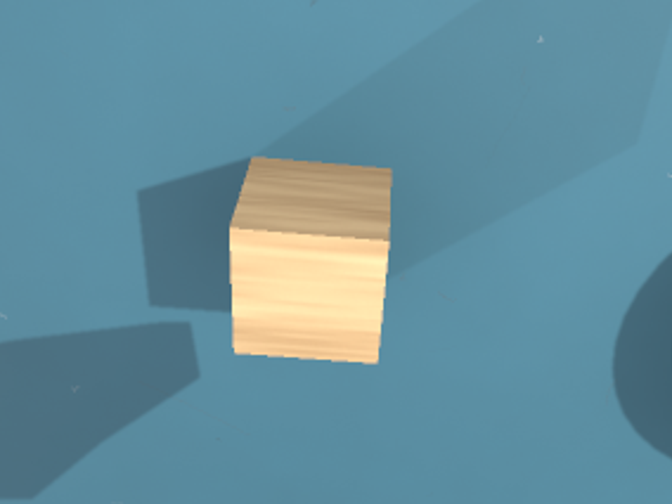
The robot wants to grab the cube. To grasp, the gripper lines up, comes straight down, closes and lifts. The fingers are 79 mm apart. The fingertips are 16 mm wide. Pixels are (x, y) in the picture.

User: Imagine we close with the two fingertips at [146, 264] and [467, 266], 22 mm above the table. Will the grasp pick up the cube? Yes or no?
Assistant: Yes
